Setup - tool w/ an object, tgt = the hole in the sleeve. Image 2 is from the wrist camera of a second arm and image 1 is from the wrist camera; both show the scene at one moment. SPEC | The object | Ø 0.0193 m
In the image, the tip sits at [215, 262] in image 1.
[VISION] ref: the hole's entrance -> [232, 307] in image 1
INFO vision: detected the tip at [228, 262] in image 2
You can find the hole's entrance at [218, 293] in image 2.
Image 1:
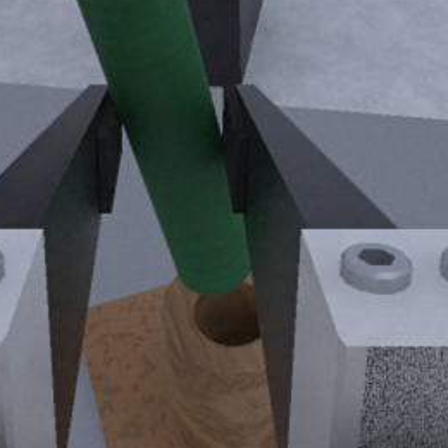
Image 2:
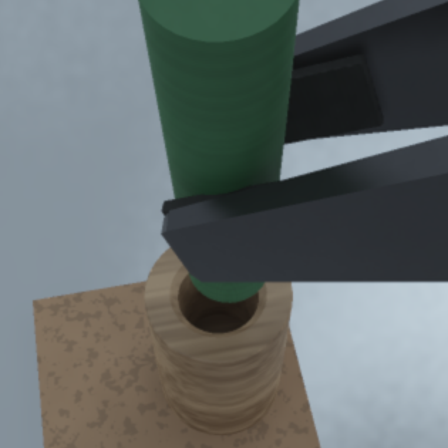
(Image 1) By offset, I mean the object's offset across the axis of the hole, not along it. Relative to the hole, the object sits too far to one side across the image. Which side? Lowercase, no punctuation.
left
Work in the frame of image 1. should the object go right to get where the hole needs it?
yes
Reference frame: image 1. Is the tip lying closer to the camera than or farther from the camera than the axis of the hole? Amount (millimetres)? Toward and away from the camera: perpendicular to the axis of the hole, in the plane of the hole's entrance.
Closer, 3 mm
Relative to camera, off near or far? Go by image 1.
Near
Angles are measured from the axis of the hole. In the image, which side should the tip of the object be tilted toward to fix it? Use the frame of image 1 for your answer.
Left
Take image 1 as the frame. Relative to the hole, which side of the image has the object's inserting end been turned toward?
Right
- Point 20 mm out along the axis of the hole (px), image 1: [230, 260]
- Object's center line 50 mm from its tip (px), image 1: [167, 112]
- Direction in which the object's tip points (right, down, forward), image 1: [0.23, 0.74, 0.63]
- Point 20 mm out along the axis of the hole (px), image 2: [217, 254]
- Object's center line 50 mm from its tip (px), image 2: [225, 160]
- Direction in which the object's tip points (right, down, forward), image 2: [0.06, 0.35, 0.94]
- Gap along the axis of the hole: 23 mm
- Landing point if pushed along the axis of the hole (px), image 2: [228, 307]
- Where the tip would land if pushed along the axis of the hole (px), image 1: [218, 318]
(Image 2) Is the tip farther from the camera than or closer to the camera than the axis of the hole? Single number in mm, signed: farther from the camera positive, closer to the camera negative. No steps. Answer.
-4
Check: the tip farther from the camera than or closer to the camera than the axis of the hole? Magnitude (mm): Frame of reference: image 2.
Closer, 4 mm
